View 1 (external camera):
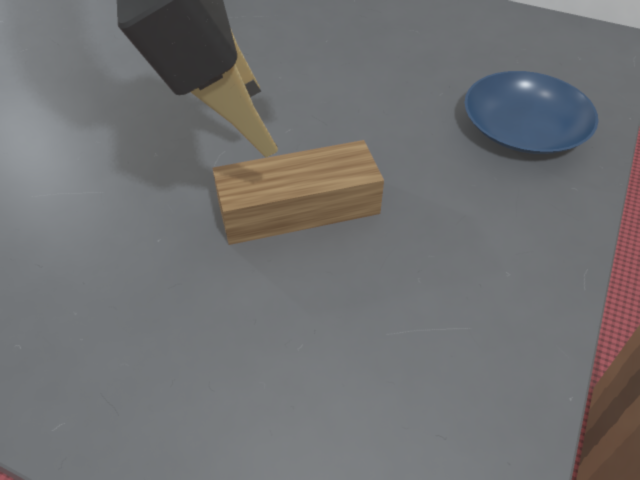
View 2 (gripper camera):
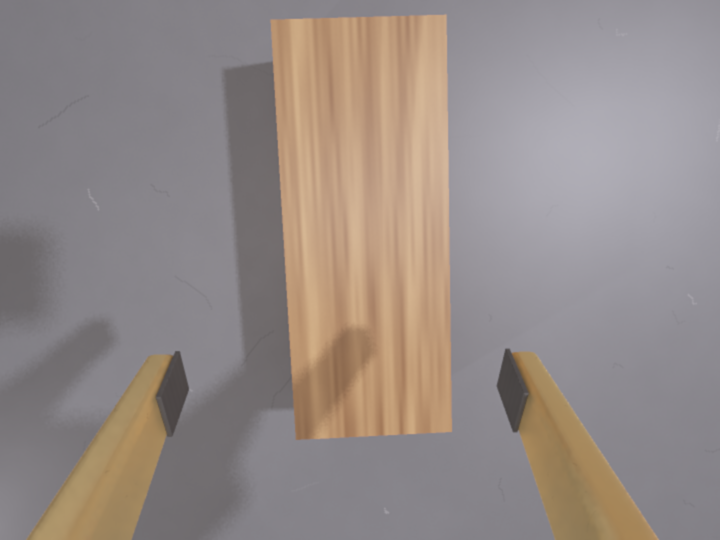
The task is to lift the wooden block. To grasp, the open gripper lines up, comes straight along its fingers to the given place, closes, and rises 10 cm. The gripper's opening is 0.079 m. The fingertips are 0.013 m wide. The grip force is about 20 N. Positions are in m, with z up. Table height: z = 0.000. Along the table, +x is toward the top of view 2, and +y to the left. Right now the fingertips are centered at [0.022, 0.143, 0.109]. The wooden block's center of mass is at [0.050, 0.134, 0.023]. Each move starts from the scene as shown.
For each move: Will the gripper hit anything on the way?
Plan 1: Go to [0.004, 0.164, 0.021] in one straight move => Yes
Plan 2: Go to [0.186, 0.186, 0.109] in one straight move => No
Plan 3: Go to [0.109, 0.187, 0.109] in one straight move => No
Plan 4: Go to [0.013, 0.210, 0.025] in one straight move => Yes
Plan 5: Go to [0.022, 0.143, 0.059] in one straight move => No
